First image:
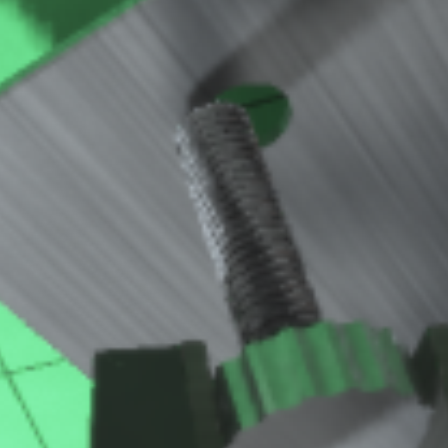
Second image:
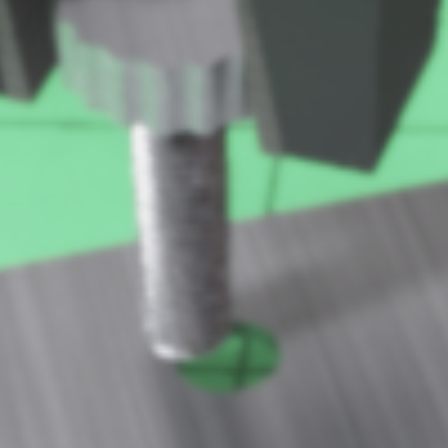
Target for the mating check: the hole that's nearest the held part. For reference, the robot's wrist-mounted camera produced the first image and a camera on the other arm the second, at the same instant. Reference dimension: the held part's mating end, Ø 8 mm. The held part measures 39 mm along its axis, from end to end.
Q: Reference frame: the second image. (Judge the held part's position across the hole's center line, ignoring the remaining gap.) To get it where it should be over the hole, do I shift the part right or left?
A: right
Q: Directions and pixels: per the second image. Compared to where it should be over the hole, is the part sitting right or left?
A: left
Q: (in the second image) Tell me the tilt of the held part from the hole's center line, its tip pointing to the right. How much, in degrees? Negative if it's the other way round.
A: -3
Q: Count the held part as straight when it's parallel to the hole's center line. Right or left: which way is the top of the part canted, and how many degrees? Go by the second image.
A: Right, 3 degrees
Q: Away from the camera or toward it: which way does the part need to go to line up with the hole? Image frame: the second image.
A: toward
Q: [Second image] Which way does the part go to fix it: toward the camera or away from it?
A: Toward the camera, 2 mm.
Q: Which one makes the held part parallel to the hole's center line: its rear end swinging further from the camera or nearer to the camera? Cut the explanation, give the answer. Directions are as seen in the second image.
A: Further
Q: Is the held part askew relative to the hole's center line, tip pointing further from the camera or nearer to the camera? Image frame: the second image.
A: Further
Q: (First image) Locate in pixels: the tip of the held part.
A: (211, 128)
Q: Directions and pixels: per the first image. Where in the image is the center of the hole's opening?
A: (246, 119)
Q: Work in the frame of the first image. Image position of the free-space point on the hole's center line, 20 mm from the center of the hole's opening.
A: (280, 257)
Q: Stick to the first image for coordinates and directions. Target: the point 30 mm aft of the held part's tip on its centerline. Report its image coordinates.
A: (291, 362)
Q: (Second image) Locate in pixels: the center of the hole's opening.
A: (228, 356)
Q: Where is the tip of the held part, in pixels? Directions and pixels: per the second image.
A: (187, 328)
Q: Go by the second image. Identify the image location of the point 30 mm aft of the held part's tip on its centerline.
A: (178, 76)
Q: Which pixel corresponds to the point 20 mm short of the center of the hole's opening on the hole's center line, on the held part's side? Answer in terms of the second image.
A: (208, 178)
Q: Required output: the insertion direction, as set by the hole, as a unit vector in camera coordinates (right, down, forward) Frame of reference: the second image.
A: [0.00, 0.74, 0.68]
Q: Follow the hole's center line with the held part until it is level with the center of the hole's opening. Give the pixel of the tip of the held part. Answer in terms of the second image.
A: (189, 342)
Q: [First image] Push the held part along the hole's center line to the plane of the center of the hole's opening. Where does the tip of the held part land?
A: (209, 117)
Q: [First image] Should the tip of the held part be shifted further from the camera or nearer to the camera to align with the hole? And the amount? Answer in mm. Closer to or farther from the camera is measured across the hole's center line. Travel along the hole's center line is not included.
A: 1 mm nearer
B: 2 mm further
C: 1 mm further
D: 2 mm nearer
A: B
